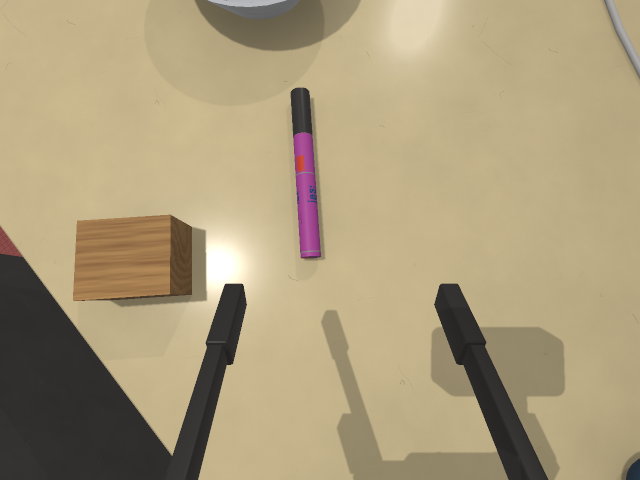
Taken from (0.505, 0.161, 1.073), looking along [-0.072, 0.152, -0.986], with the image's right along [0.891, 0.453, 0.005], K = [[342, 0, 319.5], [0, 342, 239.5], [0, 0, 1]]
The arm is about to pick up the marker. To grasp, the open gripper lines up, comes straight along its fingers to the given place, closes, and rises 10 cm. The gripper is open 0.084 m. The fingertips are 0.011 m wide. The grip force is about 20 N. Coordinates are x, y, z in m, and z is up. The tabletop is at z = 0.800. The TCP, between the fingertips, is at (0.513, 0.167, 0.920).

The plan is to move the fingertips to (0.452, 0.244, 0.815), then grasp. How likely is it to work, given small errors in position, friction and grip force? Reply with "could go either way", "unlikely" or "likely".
could go either way
